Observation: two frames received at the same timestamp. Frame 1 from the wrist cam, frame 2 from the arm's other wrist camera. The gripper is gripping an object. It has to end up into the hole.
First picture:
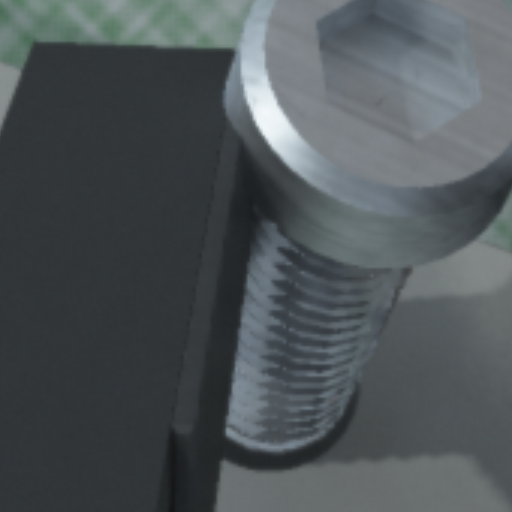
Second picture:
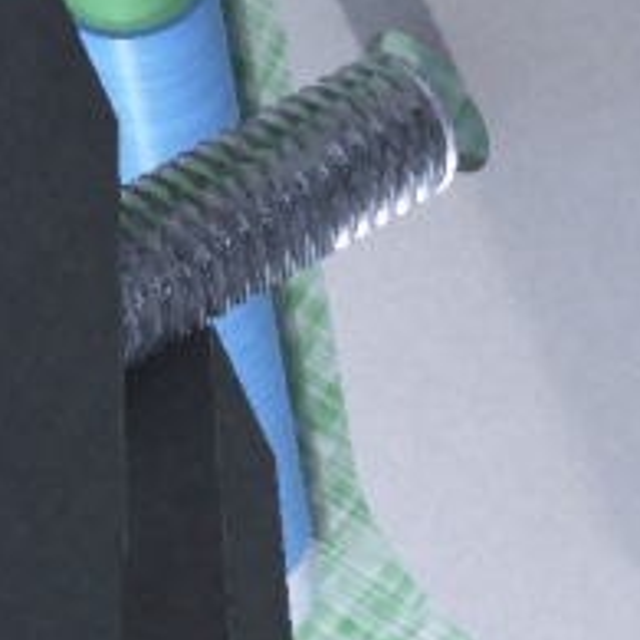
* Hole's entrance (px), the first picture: (270, 383)
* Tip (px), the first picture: (269, 373)
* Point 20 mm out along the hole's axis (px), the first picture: (264, 224)
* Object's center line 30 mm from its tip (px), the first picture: (370, 129)
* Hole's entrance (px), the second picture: (426, 102)
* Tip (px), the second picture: (408, 120)
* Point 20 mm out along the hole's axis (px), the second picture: (194, 292)
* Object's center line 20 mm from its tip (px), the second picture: (155, 260)
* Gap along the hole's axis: 0.0019 m
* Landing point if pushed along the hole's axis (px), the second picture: (429, 103)
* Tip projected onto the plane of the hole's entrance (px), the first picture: (270, 387)
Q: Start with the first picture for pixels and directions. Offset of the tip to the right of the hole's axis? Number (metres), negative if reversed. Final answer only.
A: 0.0000
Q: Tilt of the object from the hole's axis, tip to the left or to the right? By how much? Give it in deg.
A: Left, 11 deg
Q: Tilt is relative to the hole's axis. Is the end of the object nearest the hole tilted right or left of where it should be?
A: left
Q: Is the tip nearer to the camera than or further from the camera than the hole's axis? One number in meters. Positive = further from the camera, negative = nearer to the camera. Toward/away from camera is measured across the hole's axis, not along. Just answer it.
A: -0.0002
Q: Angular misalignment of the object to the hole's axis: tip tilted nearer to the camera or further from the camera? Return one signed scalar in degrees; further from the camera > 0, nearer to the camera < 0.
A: 1
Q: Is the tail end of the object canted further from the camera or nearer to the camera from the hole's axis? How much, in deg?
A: Nearer, 1 deg
